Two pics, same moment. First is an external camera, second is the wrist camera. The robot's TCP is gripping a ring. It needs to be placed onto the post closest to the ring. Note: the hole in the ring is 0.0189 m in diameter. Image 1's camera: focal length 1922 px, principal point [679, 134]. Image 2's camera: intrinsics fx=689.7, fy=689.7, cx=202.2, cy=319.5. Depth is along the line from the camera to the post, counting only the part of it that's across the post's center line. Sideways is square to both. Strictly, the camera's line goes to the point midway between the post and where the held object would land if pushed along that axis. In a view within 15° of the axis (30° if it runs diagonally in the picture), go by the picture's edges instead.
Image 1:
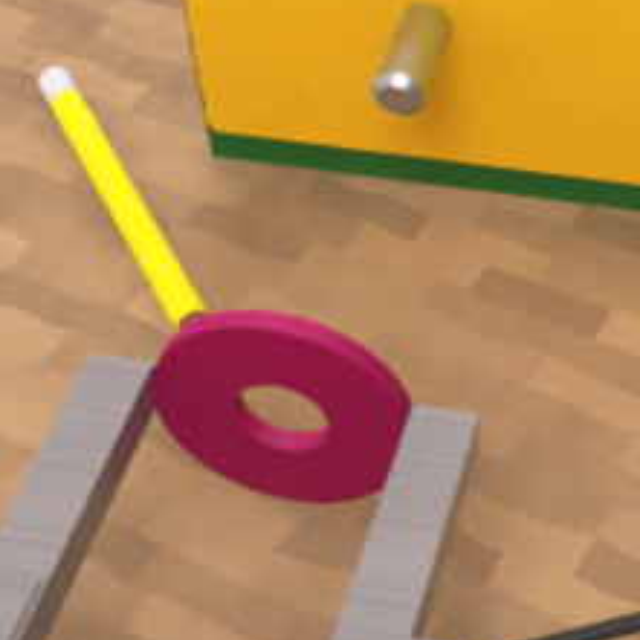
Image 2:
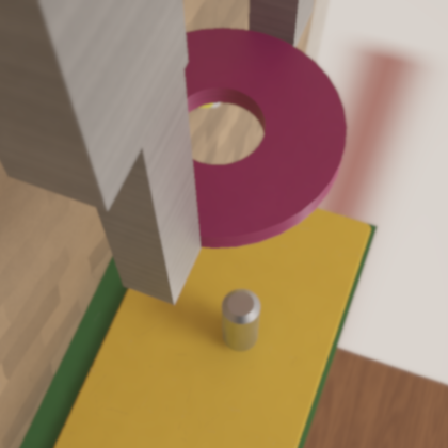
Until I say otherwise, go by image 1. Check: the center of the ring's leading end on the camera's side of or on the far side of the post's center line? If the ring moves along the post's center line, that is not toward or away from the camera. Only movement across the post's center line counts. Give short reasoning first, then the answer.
Image 1: leading end at [288, 400], post at [395, 100]
Image 2: leading end at [218, 139], post at [240, 303]
Let g be the gap along the axis, d the offset away from image 1's camera, and s the offset to the right in image 1
s ≈ 3.1 mm
In image 1 it looks 61.9 mm out along the axis: 0.7 g + 0.72 d = 61.9
In image 2 it looks -5.4 mm across the axis (right is positive): -0.77 d - 0.64 s = -5.4
Solving: g = 83.9 mm, d = 4.4 mm
So: Far side
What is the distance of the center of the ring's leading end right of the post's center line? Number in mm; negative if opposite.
+3.1
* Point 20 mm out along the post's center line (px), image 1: [370, 159]
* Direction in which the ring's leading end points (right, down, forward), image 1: [0.16, -0.66, 0.74]
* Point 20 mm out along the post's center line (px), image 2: [241, 276]
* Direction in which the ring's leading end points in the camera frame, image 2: [0.04, 0.38, 0.92]
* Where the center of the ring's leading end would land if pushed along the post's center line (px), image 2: [224, 302]
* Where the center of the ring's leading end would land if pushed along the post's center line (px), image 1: [403, 118]
